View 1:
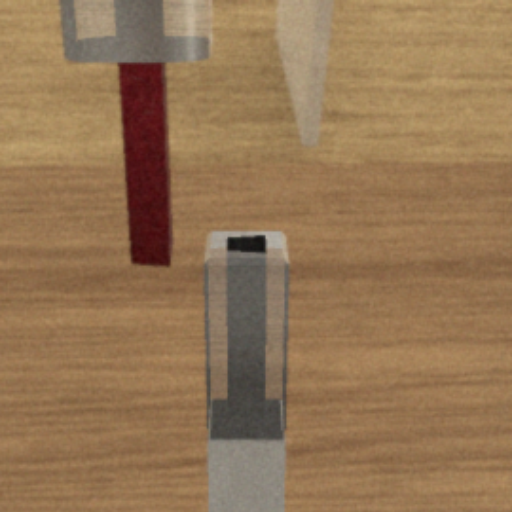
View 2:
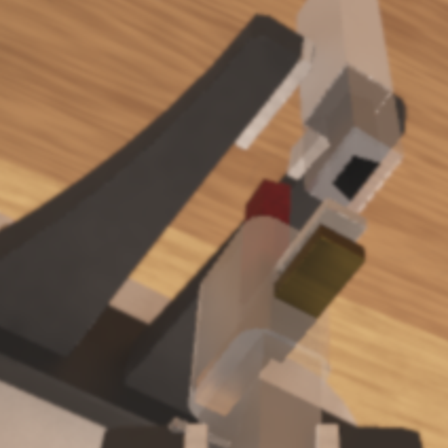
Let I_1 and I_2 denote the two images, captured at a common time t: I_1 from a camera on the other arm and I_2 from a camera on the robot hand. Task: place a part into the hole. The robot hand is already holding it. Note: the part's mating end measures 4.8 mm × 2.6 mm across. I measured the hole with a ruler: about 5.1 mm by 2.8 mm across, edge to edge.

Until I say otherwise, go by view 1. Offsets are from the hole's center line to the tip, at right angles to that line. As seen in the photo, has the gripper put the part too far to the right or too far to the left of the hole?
It has put it too far to the left.
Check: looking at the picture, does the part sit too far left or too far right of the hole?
Too far left
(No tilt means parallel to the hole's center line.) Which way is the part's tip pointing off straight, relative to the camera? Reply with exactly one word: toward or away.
away
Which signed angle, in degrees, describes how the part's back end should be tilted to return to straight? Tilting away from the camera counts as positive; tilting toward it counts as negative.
+2°
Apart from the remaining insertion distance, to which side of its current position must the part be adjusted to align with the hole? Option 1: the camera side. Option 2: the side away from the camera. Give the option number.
2
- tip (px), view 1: [152, 256]
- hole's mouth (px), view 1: [246, 243]
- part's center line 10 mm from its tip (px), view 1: [143, 90]
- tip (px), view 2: [265, 196]
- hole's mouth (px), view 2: [354, 176]
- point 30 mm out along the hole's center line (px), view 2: [376, 381]
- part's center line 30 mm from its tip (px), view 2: [257, 413]
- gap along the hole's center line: 1 mm
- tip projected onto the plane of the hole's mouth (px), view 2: [265, 192]
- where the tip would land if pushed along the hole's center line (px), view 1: [153, 267]
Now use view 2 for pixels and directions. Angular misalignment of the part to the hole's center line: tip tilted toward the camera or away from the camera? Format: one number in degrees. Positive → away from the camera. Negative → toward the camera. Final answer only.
-2
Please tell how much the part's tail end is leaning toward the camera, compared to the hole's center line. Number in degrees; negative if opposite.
-2
